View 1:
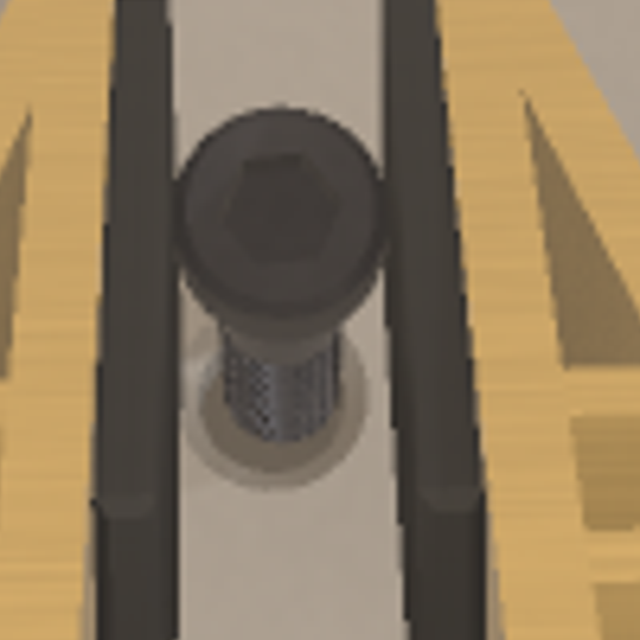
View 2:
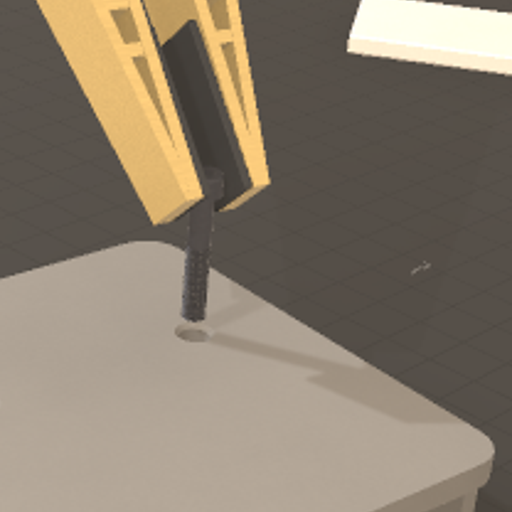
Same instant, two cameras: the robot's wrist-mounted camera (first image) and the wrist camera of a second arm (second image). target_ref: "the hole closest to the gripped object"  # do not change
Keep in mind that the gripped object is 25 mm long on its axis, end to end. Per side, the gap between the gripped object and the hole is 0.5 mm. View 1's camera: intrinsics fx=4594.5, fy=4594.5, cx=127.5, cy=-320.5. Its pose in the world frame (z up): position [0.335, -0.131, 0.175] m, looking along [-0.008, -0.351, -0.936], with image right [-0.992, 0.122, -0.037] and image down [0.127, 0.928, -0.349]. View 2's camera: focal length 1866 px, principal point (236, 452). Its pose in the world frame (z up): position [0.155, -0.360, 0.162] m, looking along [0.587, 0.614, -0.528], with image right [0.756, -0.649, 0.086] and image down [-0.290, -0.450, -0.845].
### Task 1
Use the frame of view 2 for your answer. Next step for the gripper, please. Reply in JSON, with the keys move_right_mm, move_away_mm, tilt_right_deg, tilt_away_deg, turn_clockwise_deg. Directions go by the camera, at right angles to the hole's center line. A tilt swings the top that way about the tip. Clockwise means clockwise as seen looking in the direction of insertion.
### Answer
{"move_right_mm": 0.5, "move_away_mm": -0.1, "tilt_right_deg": 0, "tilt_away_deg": 0, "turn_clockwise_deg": 0}
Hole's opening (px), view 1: (271, 394)
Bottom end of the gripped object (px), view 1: (281, 387)
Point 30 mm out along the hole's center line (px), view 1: (263, 176)
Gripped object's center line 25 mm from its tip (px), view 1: (280, 208)
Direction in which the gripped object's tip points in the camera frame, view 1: [0.03, 0.35, 0.94]
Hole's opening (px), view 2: (194, 332)
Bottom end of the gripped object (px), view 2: (193, 316)
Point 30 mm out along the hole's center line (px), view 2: (209, 159)
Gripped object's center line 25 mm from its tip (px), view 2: (204, 172)
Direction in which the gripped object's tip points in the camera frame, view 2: [-0.08, 0.84, 0.53]
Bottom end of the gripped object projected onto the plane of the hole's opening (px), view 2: (191, 331)
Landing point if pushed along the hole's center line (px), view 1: (281, 404)
